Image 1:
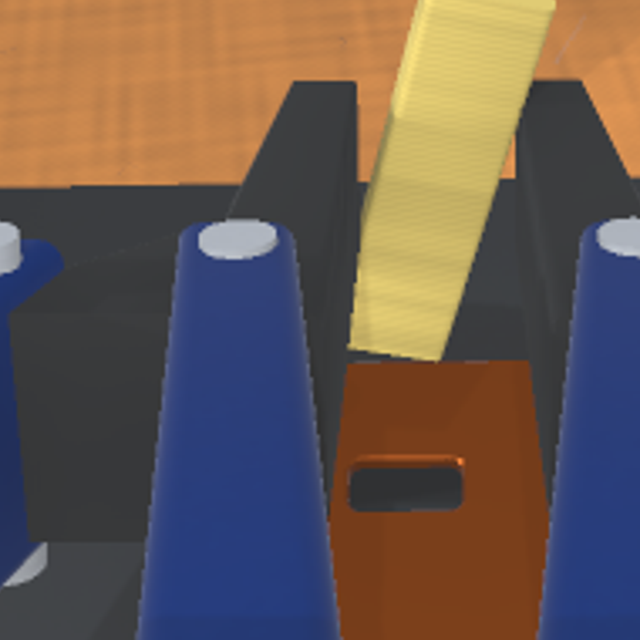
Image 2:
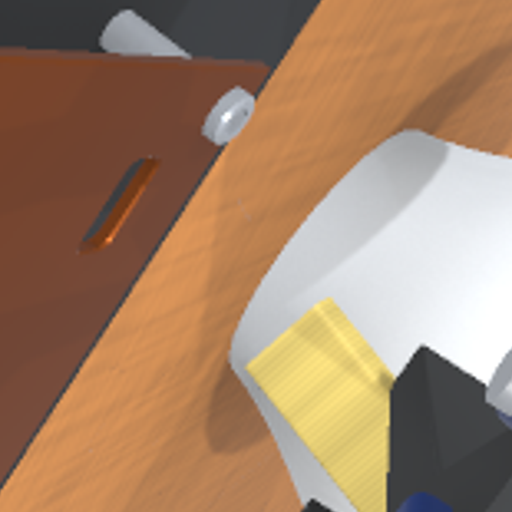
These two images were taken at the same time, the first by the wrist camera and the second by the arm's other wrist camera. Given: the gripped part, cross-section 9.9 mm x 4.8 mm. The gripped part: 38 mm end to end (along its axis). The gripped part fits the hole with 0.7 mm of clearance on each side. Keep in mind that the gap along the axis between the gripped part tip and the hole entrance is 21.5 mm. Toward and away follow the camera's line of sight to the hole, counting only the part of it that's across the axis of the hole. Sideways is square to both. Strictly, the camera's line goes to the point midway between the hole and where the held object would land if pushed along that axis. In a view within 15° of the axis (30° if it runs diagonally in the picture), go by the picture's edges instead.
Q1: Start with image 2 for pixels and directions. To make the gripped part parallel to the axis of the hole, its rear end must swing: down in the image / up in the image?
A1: Up
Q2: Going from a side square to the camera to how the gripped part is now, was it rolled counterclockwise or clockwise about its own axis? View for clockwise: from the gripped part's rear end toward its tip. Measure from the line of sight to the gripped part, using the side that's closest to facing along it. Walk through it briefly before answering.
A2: Across its tip, its midline runs from [251, 363] to [324, 299]
Square to the camera, that would run from [247, 365] to [328, 298]
So it's rolled about 22° counterclockwise
Answer: Counterclockwise
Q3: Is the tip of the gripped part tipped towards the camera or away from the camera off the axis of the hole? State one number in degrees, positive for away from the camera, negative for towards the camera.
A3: -8
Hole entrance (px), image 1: [405, 483]
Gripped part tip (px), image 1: [387, 334]
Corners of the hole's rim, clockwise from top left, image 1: [349, 458], [462, 456], [463, 508], [346, 510]
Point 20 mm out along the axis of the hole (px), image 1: [399, 345]
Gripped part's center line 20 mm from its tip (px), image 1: [437, 166]
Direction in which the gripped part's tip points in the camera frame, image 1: [-0.23, 0.79, 0.56]
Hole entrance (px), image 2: [119, 205]
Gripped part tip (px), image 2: [287, 331]
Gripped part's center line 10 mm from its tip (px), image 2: [353, 414]
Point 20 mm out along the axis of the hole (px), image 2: [270, 329]
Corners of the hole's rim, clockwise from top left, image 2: [133, 161], [163, 158], [105, 248], [74, 254]
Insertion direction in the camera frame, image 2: [-0.78, -0.57, 0.26]
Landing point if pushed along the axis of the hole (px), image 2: [123, 198]
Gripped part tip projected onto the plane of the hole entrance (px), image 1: [395, 483]
